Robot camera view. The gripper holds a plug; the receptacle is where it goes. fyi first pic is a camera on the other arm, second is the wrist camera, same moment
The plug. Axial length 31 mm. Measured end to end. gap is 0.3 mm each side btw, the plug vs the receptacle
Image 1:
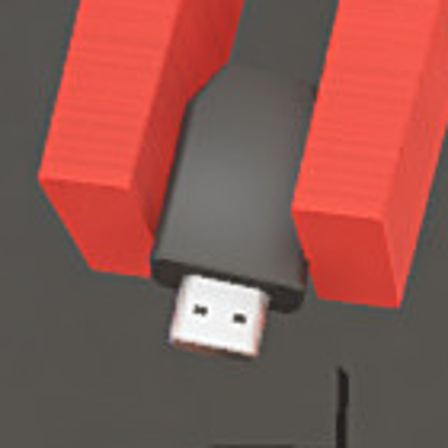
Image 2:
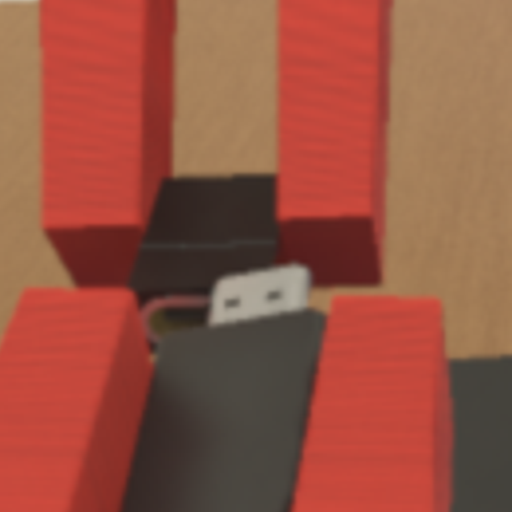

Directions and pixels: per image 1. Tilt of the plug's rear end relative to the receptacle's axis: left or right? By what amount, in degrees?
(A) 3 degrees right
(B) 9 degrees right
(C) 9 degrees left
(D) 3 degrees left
B
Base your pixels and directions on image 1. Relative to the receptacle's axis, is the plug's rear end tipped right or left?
right
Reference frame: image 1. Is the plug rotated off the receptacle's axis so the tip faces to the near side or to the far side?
near side
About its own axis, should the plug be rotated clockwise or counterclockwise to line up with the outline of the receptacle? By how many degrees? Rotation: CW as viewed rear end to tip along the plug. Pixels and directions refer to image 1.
clockwise, 15 degrees
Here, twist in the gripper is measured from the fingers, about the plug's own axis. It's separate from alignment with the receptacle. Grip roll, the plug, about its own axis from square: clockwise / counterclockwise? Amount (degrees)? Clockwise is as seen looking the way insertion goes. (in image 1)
counterclockwise, 14 degrees
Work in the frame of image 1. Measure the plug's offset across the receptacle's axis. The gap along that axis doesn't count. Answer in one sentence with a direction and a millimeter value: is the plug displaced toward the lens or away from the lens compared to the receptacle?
It is displaced 2.6 mm toward the lens.
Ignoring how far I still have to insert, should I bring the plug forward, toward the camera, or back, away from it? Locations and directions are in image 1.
I should bring it back.
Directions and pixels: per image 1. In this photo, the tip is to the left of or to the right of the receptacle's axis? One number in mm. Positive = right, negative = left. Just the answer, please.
-6.4
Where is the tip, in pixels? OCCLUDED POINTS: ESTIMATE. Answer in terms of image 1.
x=213, y=351
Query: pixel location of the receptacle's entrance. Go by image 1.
x=281, y=368
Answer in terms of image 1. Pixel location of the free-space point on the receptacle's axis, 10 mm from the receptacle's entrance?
x=284, y=266
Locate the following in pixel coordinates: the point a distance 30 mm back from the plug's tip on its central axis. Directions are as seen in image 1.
x=267, y=91
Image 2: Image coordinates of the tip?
x=264, y=280
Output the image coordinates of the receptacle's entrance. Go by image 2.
x=202, y=320
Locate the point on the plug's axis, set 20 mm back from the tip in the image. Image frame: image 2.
x=230, y=468
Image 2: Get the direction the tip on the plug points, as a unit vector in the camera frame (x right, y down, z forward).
[-0.04, -0.73, 0.68]
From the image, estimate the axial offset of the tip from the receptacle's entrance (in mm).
0.9 mm
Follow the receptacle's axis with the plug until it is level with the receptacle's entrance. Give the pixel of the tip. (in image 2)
x=264, y=276
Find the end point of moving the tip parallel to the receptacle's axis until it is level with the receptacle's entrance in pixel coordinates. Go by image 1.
x=212, y=360
